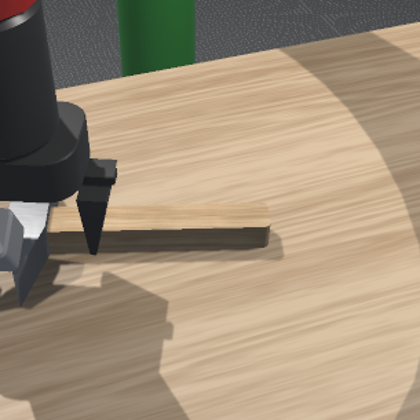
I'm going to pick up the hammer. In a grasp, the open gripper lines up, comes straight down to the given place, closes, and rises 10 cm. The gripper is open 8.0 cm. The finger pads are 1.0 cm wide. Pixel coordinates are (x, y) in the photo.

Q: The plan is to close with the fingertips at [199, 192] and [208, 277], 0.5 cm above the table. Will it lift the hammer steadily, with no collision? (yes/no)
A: no
